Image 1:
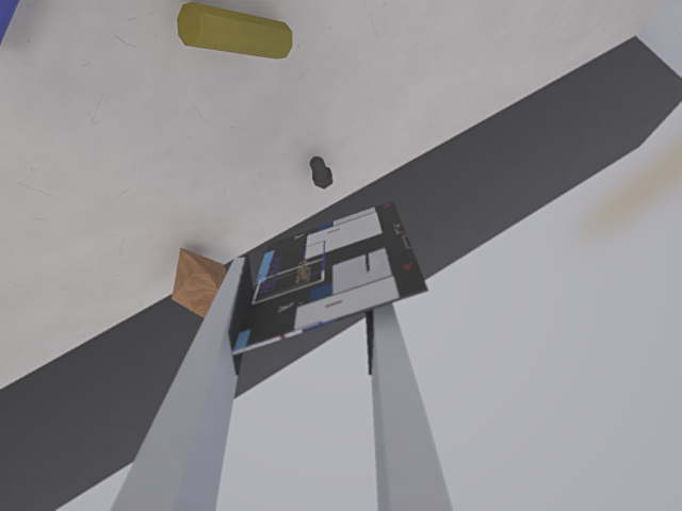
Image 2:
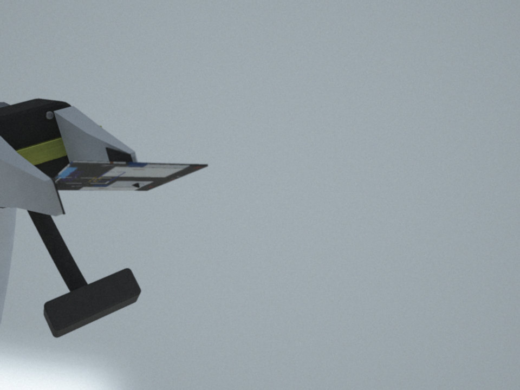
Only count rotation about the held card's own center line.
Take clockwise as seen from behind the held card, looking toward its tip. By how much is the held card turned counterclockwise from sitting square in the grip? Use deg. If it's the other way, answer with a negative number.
+19.7
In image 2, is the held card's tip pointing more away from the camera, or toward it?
Toward
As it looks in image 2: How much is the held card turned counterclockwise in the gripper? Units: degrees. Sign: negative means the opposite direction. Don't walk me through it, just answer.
-19.7
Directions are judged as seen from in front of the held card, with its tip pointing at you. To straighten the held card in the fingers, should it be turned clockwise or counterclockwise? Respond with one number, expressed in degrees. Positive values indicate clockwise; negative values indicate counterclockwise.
-19.7
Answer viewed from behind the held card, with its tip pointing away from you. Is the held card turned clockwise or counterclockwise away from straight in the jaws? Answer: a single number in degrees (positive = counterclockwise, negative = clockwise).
+19.7
